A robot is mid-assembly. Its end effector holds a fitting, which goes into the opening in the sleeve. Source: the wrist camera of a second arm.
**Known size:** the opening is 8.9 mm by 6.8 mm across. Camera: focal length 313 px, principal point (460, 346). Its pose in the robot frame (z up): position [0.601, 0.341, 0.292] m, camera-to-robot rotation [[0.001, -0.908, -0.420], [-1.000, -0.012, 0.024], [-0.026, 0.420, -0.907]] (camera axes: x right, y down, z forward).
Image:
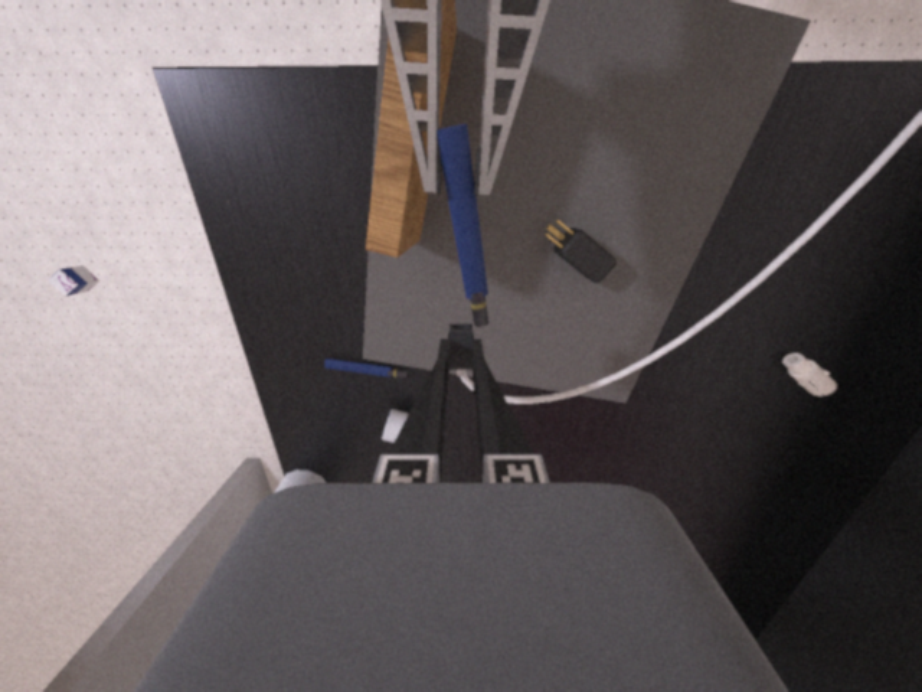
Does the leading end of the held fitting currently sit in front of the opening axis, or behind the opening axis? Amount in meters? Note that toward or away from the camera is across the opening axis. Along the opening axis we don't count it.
0.0033 m in front
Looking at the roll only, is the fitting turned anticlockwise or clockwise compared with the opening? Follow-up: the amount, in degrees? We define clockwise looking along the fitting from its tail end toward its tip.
Unclear from this view: somewhere between 10° clockwise and 35° anticlockwise. A closer look or another angle would help.
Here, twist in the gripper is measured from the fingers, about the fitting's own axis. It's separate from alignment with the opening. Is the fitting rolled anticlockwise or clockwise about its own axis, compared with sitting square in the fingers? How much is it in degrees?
Unclear from this view: somewhere between 9° clockwise and 36° anticlockwise. I'd look again from closer, or from another side.
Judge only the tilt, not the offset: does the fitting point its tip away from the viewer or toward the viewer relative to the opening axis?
away
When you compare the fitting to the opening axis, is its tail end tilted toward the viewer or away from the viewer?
toward
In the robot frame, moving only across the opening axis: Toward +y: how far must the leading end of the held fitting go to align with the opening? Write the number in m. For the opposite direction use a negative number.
+0.0109
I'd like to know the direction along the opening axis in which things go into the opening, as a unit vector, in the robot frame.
[-1.00, 0.00, -0.03]
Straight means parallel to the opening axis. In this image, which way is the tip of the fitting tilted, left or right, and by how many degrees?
Right, 9 degrees
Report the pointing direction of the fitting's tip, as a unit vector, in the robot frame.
[-0.95, -0.16, -0.27]
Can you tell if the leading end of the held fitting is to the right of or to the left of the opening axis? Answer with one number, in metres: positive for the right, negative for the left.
+0.0109
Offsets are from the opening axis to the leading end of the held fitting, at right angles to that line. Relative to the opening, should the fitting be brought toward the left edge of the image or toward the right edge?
It should be brought toward the left edge.
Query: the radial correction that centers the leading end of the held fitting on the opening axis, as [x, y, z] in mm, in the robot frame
[0.1, 10.9, -3.4]
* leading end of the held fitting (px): (481, 323)
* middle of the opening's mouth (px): (460, 326)
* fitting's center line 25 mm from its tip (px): (475, 281)
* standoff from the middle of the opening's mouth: 0.0034 m
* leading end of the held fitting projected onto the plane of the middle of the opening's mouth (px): (481, 329)
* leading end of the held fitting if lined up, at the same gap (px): (460, 320)
